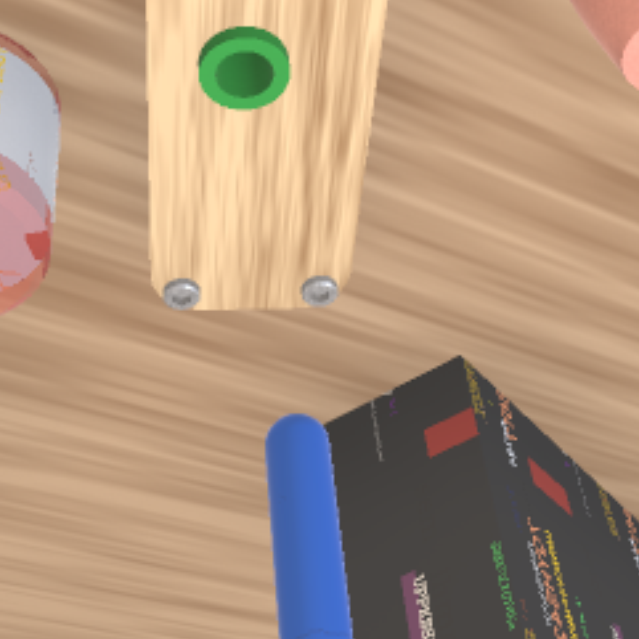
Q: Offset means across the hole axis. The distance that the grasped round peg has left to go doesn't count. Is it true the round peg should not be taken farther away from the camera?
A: No
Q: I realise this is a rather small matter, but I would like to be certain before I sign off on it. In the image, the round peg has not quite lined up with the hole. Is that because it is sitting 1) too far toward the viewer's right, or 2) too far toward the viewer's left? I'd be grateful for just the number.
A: 1
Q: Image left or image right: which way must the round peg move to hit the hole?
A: Image left
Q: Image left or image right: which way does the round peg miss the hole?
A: Image right
